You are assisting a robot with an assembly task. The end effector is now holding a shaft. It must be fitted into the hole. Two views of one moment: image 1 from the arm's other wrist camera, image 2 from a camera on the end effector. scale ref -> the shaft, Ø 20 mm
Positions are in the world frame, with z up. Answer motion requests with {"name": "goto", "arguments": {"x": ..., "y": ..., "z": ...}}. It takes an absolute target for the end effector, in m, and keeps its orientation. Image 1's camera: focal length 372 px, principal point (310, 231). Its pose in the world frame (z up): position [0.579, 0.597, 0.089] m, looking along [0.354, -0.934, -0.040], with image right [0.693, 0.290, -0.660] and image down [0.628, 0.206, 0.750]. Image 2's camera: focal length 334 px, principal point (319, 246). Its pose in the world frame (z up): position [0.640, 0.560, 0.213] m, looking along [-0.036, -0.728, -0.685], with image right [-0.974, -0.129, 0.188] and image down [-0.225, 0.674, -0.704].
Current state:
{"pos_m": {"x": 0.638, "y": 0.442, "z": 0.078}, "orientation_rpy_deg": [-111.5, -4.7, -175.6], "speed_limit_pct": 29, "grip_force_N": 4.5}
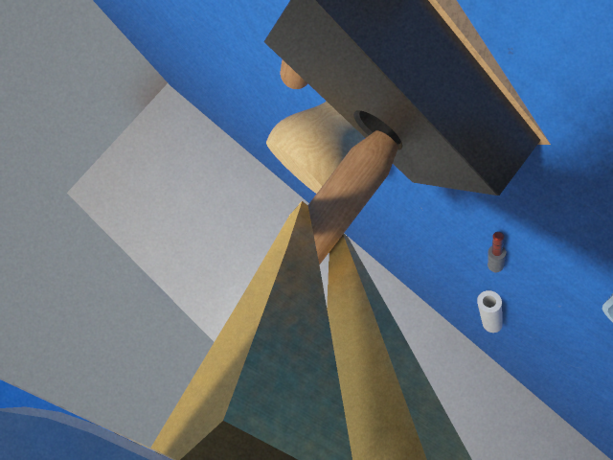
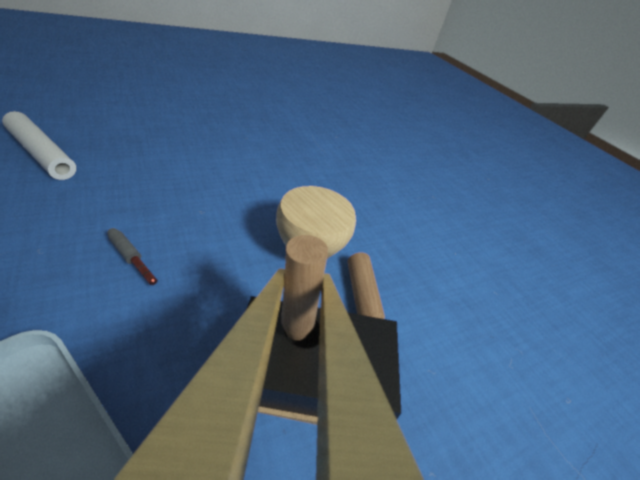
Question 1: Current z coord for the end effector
0.078 m
